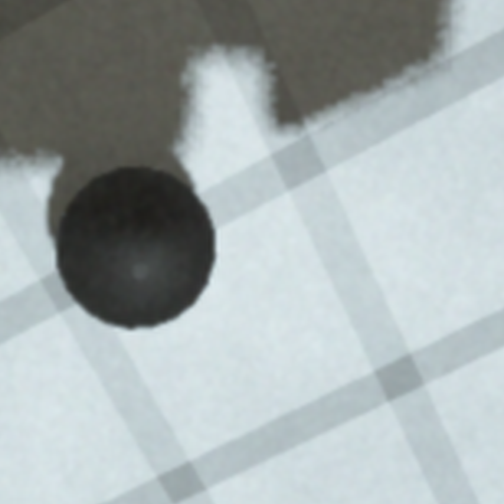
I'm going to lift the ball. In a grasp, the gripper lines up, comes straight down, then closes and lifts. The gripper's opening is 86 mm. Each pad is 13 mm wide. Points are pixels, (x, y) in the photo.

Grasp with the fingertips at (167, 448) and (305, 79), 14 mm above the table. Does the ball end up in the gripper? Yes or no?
No
